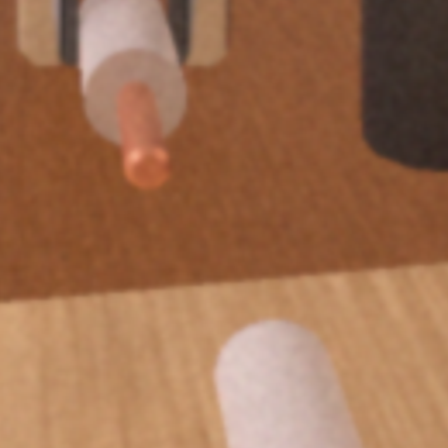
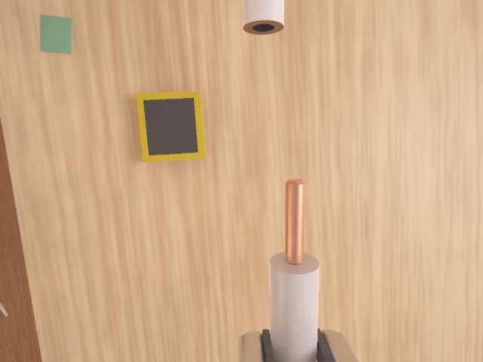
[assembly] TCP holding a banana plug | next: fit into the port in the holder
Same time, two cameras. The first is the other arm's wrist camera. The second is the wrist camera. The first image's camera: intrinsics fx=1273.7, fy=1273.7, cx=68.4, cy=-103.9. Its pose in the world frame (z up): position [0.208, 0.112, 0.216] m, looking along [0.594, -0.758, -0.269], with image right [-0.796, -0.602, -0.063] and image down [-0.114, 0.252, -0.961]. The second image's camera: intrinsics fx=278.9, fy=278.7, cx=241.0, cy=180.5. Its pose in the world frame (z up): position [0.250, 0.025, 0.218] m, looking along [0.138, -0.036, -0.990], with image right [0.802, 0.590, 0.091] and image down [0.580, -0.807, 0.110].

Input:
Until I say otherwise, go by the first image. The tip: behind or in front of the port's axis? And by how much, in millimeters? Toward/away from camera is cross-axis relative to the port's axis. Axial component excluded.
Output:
3 mm in front
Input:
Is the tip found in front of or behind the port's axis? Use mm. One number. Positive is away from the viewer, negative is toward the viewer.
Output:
-3
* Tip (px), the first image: (148, 170)
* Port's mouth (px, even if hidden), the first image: (273, 373)
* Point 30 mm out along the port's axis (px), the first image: (220, 182)
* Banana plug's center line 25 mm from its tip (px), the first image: (131, 74)
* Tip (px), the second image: (295, 179)
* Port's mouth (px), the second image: (263, 27)
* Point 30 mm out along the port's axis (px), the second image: (262, 183)
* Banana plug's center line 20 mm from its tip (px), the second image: (294, 270)
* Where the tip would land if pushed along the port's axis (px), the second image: (299, 24)
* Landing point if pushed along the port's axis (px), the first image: (175, 352)
